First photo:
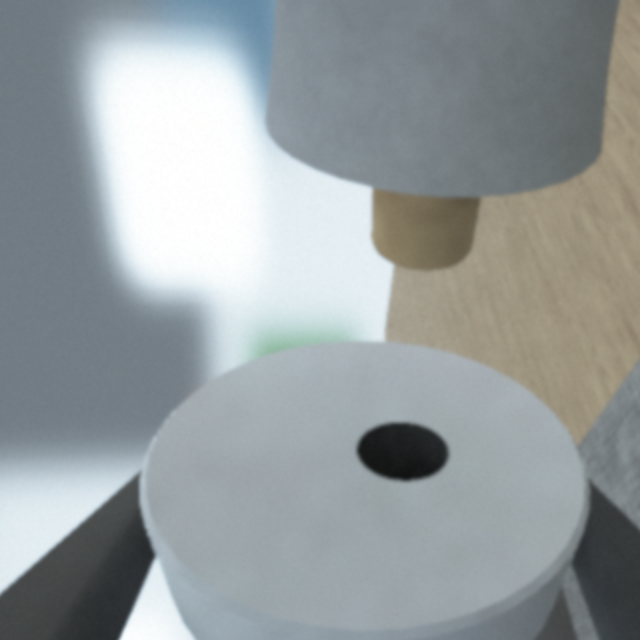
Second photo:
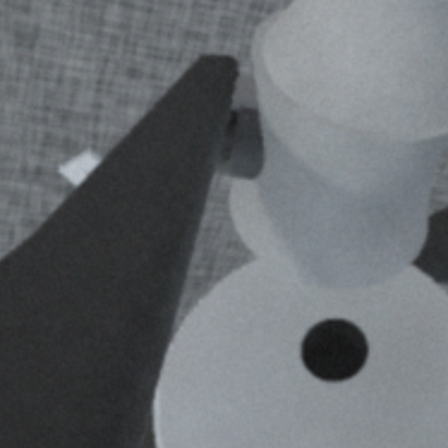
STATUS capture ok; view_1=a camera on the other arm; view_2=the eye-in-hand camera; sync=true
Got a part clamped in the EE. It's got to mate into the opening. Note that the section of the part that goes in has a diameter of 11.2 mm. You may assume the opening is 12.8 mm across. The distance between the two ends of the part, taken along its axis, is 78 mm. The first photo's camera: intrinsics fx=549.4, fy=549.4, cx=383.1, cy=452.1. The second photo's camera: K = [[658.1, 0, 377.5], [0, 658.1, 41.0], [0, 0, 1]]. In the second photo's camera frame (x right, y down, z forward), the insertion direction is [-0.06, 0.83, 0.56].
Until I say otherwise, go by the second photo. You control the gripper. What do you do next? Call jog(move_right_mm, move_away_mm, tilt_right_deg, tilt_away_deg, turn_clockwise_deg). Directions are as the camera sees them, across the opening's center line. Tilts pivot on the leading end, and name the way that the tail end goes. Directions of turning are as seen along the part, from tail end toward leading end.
jog(3.3, -0.7, -10, 0, 0)
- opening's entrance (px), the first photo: (402, 449)
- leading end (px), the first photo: (421, 244)
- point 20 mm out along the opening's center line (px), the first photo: (413, 313)
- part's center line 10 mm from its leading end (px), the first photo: (430, 146)
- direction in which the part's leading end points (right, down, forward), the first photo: [-0.04, 0.65, 0.76]
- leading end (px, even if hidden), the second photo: (317, 253)
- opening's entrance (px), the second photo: (334, 348)
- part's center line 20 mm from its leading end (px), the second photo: (340, 166)
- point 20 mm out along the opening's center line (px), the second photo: (336, 281)
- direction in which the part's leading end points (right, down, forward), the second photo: [-0.22, 0.82, 0.54]
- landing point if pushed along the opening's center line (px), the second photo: (316, 345)
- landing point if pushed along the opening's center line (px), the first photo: (406, 434)
